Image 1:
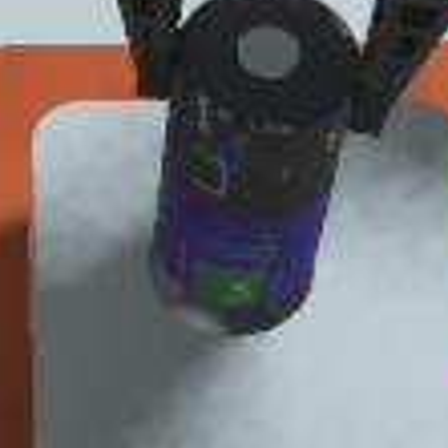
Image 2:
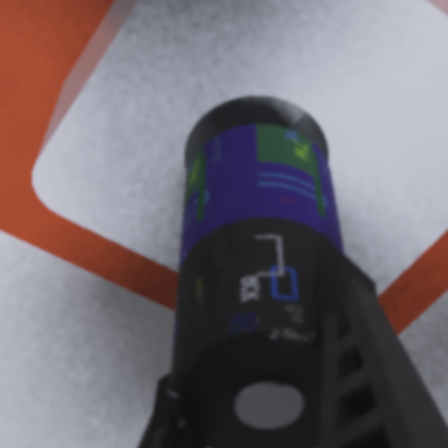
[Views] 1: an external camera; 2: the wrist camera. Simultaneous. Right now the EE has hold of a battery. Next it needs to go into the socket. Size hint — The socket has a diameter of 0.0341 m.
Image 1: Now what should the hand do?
It's lined up and straight, so guide it straight in.
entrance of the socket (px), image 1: [230, 264]
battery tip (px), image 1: [235, 238]
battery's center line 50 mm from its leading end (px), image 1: [261, 91]
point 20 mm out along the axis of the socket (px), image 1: [240, 211]
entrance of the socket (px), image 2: [256, 159]
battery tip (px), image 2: [259, 186]
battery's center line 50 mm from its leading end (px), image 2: [266, 351]
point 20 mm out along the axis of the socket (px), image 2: [258, 210]
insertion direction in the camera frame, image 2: [-0.04, -0.60, 0.80]
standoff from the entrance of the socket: 10.6 mm
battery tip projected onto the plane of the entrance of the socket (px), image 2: [258, 160]
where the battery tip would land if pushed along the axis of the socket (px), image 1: [230, 266]
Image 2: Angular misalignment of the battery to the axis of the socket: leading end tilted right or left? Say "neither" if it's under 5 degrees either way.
neither
